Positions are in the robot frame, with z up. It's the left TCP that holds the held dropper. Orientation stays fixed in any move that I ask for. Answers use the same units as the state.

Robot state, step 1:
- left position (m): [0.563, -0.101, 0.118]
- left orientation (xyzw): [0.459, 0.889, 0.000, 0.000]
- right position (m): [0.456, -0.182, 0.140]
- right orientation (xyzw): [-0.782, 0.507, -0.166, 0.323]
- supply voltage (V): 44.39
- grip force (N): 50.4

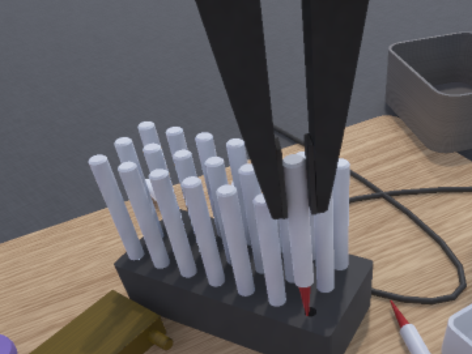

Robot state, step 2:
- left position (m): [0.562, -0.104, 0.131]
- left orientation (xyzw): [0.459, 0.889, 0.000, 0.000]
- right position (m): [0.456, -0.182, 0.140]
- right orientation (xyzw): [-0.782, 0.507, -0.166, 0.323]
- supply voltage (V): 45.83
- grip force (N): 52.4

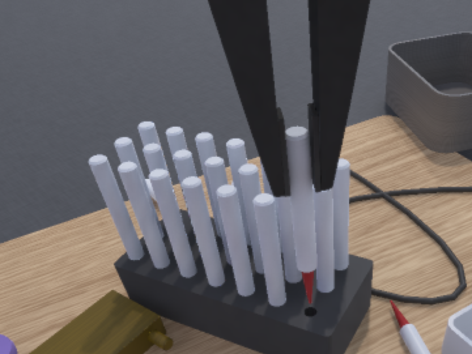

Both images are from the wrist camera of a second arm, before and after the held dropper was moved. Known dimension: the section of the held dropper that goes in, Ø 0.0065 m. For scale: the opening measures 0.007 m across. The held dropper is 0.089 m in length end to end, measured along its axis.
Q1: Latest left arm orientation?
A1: [0.459, 0.889, 0.000, 0.000]

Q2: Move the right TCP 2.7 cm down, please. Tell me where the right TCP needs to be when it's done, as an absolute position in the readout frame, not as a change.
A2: [0.456, -0.182, 0.113]

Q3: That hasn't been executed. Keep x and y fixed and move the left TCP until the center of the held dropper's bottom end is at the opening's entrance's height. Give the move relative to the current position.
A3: [0.000, 0.000, -0.014]

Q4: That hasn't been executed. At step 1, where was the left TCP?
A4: [0.563, -0.101, 0.118]

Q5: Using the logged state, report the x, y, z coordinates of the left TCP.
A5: [0.562, -0.104, 0.131]
